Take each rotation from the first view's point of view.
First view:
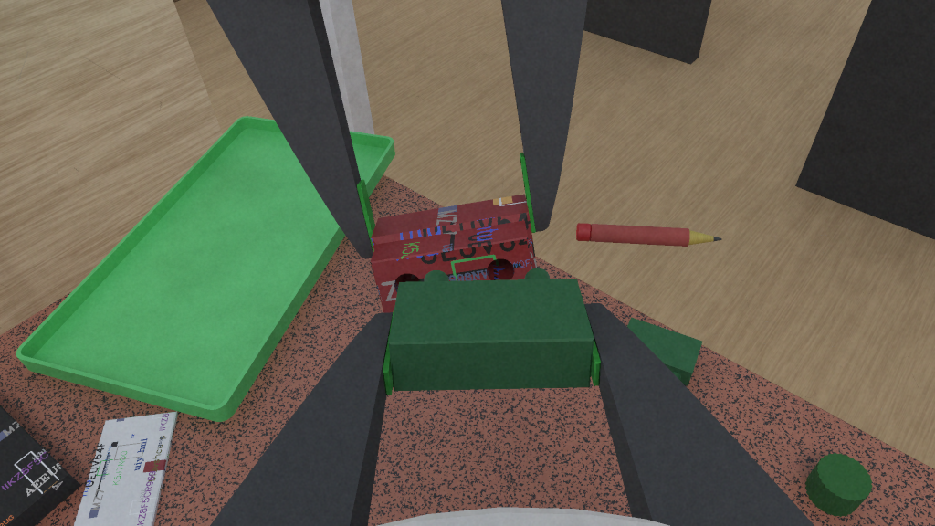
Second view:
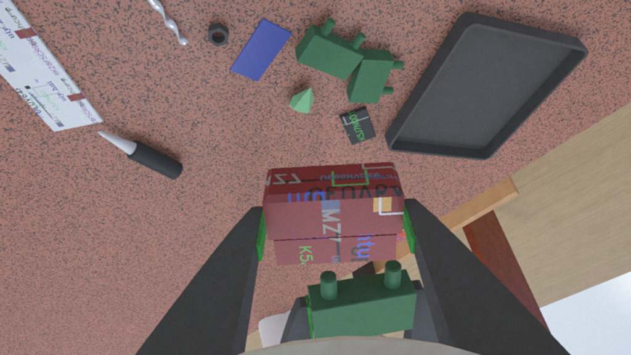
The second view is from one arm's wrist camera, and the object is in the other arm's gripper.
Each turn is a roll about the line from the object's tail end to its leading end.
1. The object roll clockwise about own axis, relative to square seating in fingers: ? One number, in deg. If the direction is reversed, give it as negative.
+2
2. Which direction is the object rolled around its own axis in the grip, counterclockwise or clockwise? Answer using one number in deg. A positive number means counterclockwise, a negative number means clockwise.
-2
